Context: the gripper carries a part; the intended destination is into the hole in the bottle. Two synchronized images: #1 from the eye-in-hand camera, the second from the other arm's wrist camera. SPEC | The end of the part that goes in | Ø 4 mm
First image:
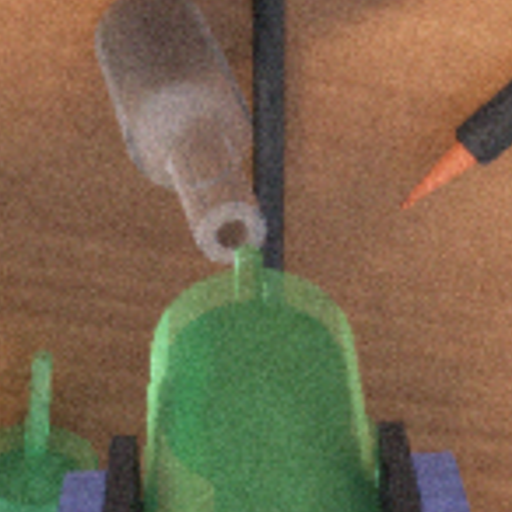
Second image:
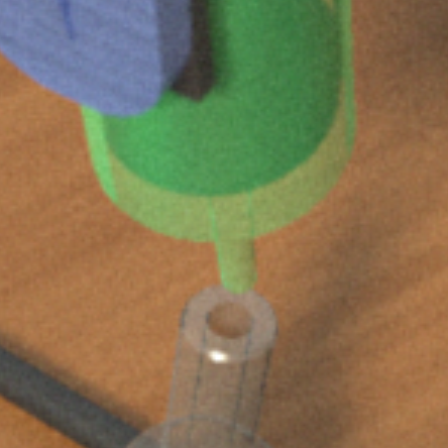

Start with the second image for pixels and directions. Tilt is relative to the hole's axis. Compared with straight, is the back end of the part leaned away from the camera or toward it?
Toward the camera
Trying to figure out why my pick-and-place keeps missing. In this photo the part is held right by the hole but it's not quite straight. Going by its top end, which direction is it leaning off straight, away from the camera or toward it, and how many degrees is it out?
Toward the camera, 8°
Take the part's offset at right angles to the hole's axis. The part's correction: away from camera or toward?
Toward the camera.
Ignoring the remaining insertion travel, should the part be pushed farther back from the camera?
No.
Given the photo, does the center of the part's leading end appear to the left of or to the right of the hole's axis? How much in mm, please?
0 mm
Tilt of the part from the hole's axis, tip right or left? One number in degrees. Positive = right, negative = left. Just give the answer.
9
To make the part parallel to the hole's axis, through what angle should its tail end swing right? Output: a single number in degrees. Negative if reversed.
9
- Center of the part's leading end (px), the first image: (247, 255)
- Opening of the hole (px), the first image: (232, 234)
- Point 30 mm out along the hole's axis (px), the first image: (292, 377)
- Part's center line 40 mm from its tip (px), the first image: (258, 450)
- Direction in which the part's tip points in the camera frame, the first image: [-0.02, -0.44, 0.90]
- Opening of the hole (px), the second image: (229, 320)
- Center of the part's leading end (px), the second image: (239, 278)
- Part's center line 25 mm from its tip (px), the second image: (219, 114)
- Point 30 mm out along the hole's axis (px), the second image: (267, 92)
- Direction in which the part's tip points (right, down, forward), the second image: [0.16, 0.45, 0.88]
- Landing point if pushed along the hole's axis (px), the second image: (233, 314)
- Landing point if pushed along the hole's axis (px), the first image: (238, 233)
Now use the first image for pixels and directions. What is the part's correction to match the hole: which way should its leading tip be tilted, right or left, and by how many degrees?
Left, 9 degrees
